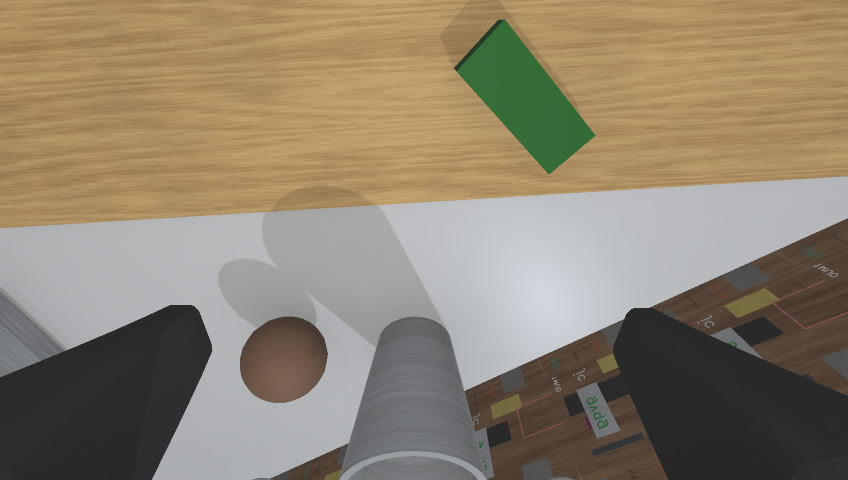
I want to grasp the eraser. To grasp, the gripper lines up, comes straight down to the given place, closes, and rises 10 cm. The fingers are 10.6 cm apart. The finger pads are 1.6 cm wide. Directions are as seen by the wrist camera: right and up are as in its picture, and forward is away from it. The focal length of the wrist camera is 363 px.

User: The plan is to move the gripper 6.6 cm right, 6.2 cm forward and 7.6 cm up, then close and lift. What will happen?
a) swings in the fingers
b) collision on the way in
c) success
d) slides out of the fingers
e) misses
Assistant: c

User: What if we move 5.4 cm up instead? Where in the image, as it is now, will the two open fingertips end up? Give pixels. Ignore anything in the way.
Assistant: [205, 115] and [619, 122]

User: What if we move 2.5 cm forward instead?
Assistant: [251, 309] and [579, 311]

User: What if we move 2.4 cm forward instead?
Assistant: [251, 309] and [579, 312]

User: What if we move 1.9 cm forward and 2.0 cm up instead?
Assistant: [243, 246] and [586, 250]

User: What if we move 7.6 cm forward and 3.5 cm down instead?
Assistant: [304, 364] and [532, 364]

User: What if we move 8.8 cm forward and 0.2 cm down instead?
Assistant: [312, 288] and [525, 290]

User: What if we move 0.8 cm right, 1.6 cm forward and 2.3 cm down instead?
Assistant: [265, 392] and [618, 393]
